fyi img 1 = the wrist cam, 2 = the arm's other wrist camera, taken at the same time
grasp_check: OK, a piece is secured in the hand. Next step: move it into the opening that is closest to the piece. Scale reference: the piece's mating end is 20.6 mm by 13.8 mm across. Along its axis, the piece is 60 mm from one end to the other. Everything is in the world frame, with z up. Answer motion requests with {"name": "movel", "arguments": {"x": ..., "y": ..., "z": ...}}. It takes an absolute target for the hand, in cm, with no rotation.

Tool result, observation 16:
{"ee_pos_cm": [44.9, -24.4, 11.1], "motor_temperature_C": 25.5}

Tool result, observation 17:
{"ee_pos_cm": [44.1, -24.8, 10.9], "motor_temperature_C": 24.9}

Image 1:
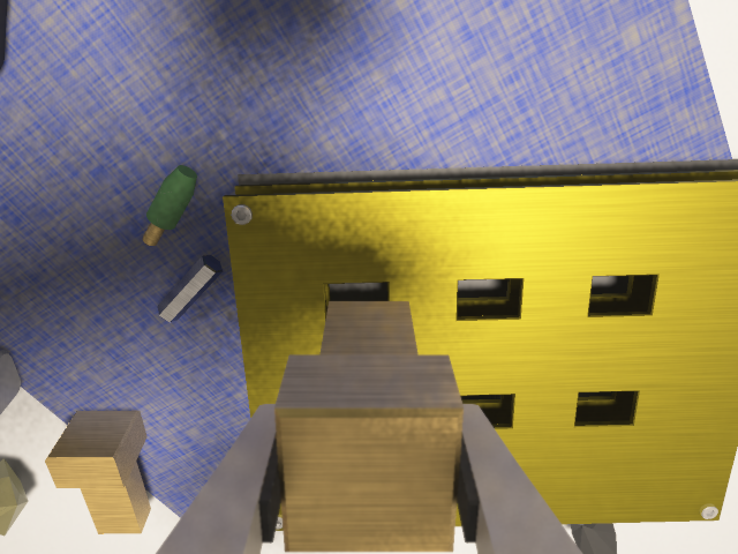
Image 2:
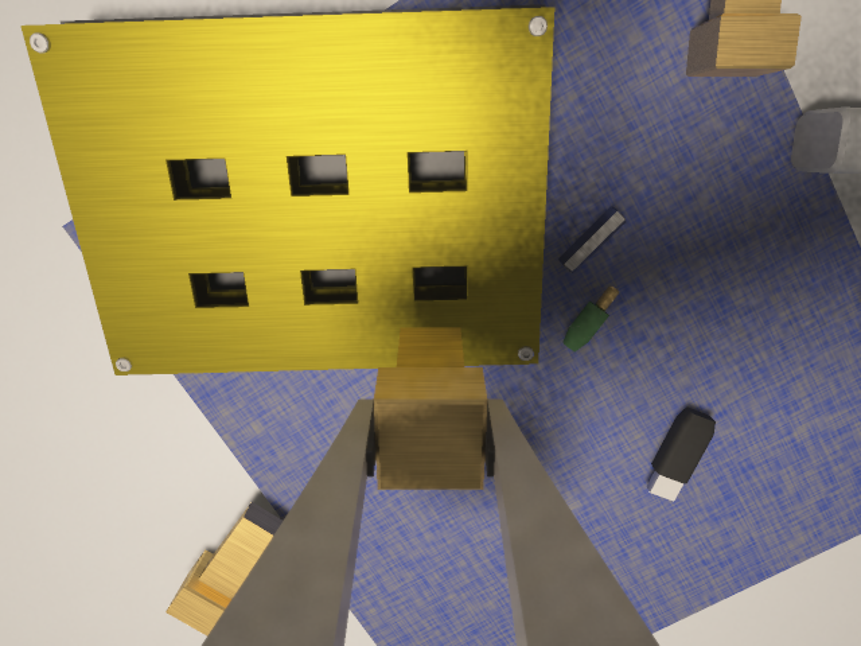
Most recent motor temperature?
24.9 C
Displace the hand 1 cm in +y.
{"name": "movel", "arguments": {"x": 44.1, "y": -23.8, "z": 10.9}}
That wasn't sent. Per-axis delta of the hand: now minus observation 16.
[-0.8, -0.4, -0.2]
